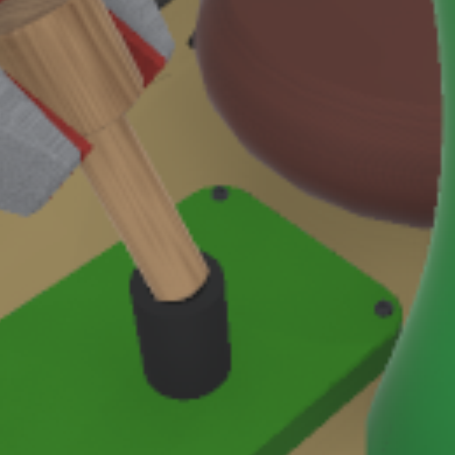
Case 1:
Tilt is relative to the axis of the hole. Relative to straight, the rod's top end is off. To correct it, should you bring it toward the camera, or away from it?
toward

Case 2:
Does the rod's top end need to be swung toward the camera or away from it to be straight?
The top end needs to be swung toward the camera.

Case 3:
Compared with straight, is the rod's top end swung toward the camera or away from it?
The top end is swung away from the camera.

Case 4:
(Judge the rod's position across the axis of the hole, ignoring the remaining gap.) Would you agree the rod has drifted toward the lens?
Yes

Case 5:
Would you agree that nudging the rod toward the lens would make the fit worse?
Yes

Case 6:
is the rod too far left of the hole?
no

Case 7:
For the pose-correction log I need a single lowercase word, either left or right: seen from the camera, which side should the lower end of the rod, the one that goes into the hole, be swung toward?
left

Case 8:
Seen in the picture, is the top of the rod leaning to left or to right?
left
